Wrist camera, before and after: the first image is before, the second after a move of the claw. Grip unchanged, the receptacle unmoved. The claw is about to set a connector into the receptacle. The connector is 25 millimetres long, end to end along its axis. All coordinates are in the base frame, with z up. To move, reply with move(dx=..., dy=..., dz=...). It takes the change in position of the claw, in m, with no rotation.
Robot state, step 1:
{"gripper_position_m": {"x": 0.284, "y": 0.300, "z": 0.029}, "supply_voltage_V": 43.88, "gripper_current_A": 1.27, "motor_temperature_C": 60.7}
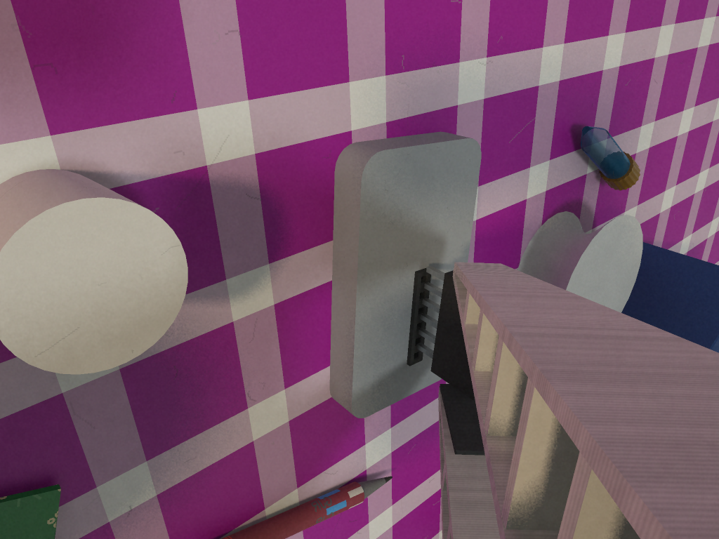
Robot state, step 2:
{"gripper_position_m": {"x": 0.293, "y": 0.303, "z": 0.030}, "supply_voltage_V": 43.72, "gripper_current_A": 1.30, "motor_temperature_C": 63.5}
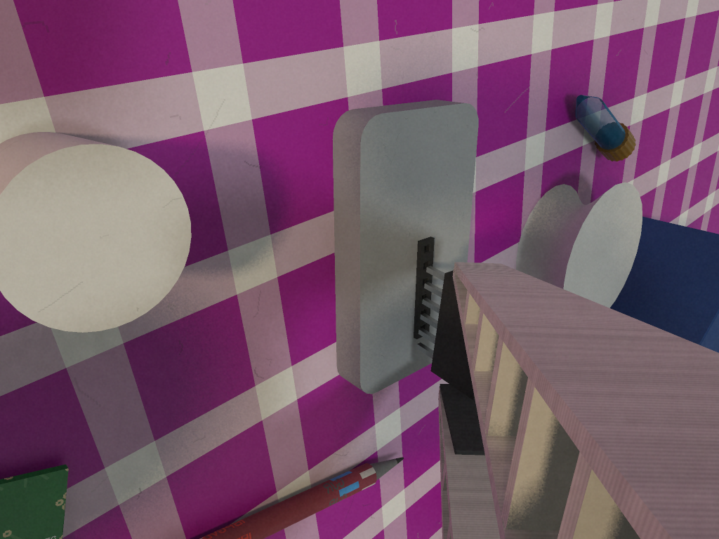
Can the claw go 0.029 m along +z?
move(dx=0.000, dy=0.000, dz=0.029)
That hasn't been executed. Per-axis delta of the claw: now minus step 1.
{"x": 0.009, "y": 0.003, "z": 0.001}
